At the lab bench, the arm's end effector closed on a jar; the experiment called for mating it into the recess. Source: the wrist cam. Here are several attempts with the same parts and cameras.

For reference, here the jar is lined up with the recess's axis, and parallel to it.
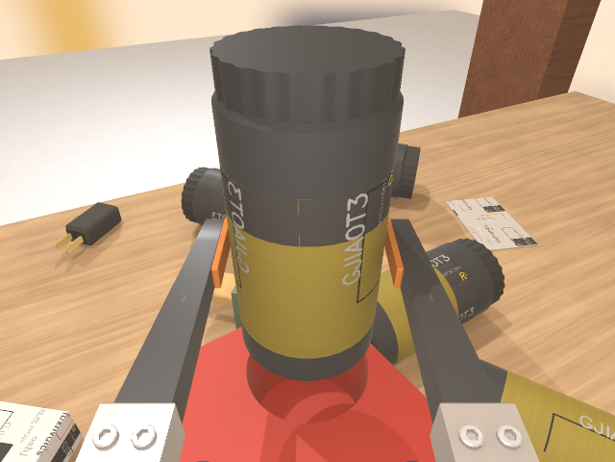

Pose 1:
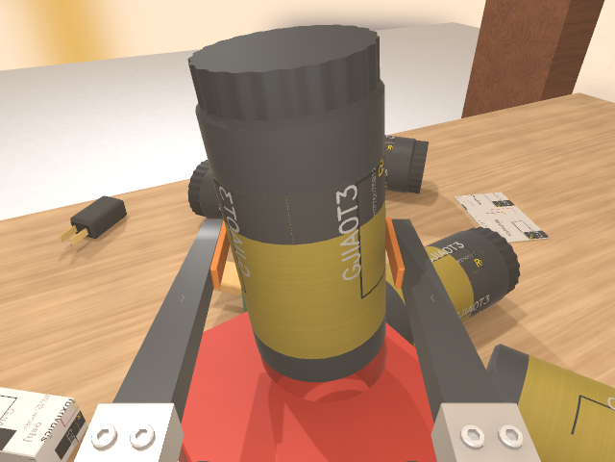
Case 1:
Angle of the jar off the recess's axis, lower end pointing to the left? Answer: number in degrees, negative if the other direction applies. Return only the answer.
-6

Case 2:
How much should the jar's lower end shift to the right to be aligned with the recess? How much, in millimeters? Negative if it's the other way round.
2

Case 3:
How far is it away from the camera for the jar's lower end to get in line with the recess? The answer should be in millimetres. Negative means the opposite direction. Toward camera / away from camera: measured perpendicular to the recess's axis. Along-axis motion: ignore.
3

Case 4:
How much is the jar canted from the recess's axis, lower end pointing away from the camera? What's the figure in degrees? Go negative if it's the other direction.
0

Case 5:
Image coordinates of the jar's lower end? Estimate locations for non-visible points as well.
[320, 329]

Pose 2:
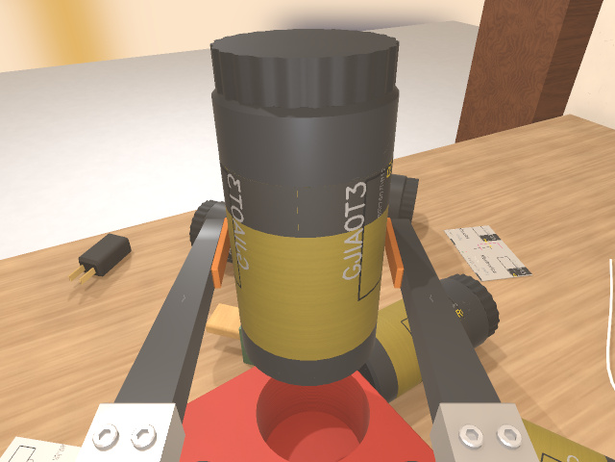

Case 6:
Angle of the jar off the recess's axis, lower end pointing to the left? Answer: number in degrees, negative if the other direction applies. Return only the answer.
-1

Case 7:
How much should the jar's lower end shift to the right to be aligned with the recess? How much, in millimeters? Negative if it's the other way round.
2

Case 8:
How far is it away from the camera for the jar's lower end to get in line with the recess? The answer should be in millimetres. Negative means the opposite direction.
2

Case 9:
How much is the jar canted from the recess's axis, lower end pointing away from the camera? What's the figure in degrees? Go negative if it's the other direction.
-4

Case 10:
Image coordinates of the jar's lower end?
[309, 334]

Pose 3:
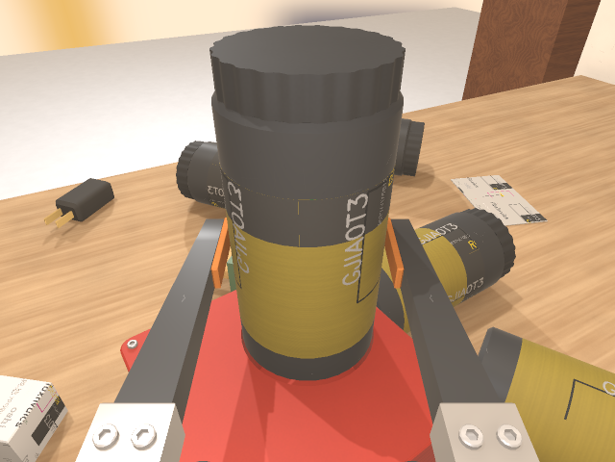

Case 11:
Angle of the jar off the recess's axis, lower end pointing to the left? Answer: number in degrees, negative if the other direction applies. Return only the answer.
0

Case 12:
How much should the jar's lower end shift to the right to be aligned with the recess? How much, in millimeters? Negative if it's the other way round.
0

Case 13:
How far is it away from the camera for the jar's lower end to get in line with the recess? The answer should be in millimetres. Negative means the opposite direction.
0

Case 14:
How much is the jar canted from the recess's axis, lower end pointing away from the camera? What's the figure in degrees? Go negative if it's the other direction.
0

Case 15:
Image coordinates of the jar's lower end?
[307, 327]
